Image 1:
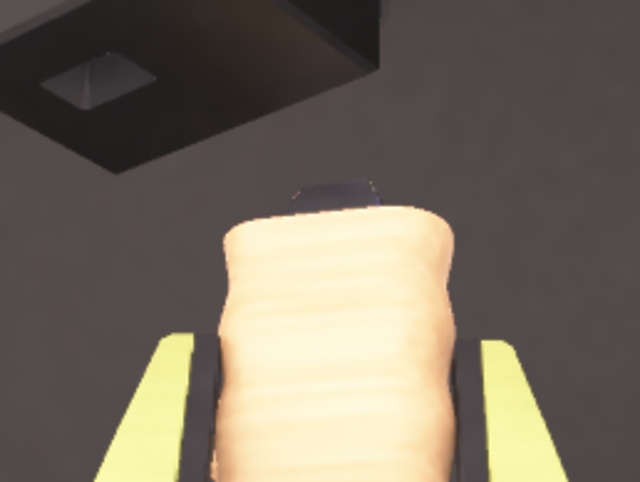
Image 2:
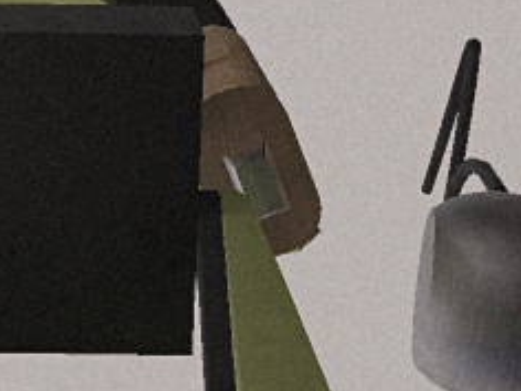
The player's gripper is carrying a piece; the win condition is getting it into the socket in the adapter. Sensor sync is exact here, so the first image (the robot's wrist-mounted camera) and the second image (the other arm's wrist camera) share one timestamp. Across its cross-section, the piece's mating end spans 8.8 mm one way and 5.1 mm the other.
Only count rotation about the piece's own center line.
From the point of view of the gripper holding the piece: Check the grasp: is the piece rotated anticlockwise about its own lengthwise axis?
yes
